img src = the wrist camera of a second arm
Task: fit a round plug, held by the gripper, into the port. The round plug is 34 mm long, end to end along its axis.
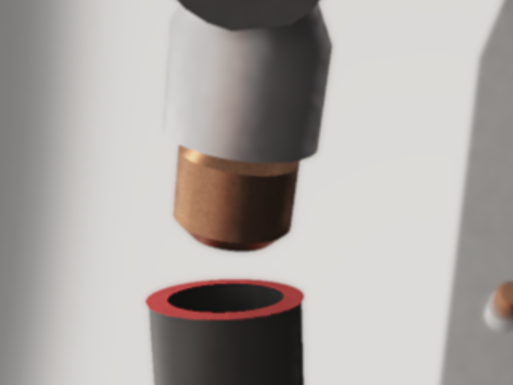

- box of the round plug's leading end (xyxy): [189, 220, 272, 252]
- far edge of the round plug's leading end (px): (231, 220)
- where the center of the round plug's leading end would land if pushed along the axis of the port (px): (234, 300)
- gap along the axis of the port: 9.1 mm
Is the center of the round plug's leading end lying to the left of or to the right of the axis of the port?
right
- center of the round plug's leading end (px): (231, 236)
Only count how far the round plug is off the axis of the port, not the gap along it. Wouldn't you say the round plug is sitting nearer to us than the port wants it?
Yes
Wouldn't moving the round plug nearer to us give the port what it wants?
No
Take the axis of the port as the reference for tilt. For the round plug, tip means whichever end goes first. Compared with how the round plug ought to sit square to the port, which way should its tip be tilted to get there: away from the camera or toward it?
Toward it
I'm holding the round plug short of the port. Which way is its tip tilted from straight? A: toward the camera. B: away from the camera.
B
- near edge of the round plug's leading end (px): (230, 252)
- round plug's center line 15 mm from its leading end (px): (242, 129)
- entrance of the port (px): (226, 297)
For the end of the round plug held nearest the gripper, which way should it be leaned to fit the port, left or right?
left
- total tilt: 14°
